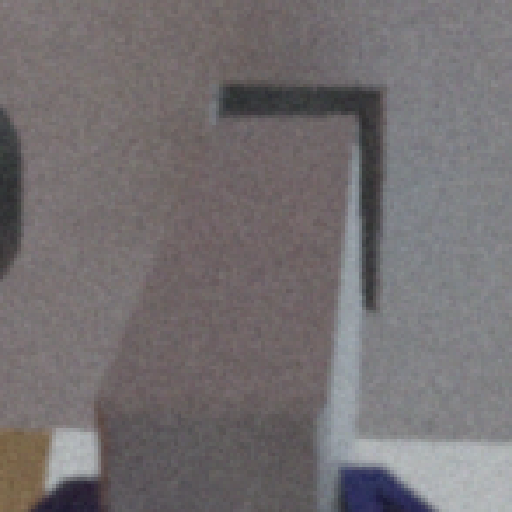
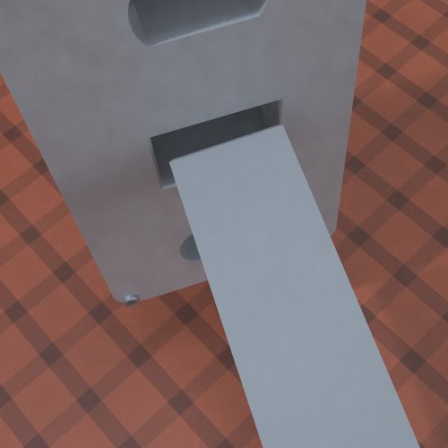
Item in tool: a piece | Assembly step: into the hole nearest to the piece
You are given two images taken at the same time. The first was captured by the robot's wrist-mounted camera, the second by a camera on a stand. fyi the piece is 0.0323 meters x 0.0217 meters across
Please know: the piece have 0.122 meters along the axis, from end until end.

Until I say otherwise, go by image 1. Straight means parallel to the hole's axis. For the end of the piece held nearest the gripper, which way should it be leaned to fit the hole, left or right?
right

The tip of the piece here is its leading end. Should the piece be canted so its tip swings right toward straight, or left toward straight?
Left

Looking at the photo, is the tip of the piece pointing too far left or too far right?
It's pointing too far right.

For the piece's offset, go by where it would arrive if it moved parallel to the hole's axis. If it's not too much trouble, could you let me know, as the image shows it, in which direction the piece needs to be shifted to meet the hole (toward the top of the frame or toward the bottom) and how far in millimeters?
Toward the top of the frame, 1 mm

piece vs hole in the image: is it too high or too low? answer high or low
low

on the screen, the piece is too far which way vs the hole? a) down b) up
a

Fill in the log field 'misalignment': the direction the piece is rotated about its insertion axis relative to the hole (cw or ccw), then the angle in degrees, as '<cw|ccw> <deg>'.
ccw 2.9

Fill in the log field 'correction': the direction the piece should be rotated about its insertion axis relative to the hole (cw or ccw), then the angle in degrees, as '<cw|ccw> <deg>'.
cw 2.9

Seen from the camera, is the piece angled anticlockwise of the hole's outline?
Yes

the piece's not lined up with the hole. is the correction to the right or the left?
to the right

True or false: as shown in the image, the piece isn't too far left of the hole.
False
